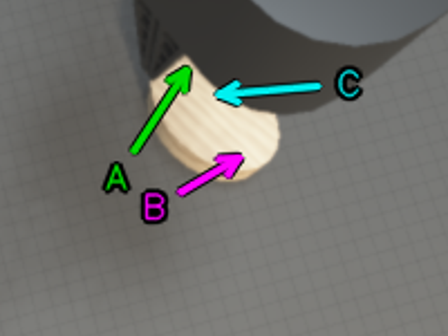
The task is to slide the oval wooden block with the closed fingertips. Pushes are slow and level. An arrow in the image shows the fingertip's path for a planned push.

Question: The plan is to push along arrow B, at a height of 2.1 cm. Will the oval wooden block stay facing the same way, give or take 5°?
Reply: No.

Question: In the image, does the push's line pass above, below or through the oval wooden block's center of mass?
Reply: Below it

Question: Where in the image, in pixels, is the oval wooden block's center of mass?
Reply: (209, 116)

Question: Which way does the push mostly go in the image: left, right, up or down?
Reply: right
